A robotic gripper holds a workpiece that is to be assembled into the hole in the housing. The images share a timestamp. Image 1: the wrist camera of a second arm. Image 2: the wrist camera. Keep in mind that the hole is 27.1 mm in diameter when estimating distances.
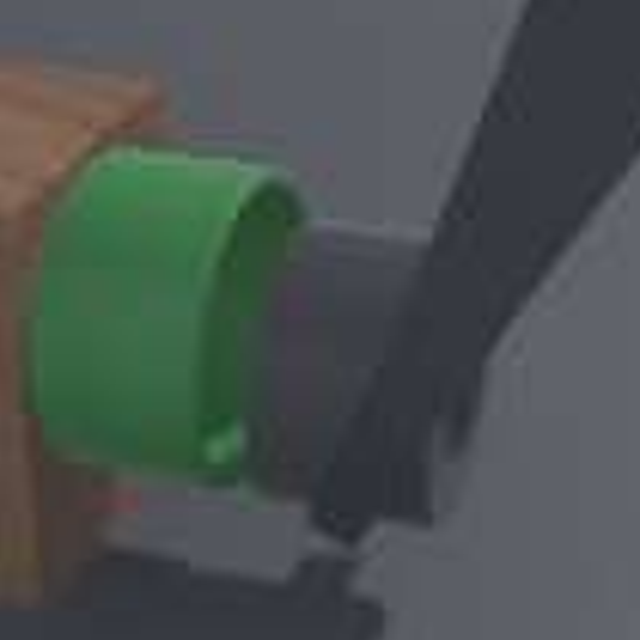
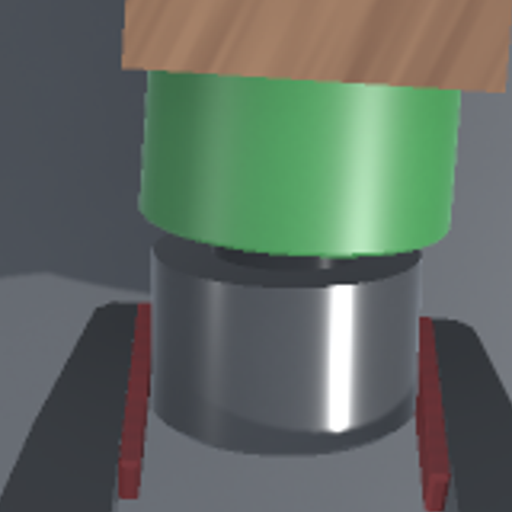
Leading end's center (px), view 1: (292, 360)
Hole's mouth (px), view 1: (256, 330)
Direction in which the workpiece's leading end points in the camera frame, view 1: [-0.92, -0.17, 0.34]
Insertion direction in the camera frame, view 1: [-0.90, -0.17, 0.39]
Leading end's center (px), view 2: (287, 248)
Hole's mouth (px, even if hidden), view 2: (294, 218)
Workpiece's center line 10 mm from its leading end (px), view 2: (285, 348)
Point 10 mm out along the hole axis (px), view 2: (287, 320)
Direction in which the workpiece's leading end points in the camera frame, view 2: [0.03, -0.99, -0.13]
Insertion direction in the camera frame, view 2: [0.08, -0.99, -0.10]
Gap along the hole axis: 3.6 mm
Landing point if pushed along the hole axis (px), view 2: (290, 212)
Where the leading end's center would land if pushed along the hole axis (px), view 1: (255, 354)
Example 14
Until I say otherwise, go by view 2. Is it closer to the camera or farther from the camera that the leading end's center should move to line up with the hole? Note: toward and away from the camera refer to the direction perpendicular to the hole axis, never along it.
Closer
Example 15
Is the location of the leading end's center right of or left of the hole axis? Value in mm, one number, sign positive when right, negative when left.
-0.5
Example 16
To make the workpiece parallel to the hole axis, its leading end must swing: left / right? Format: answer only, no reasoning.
Right
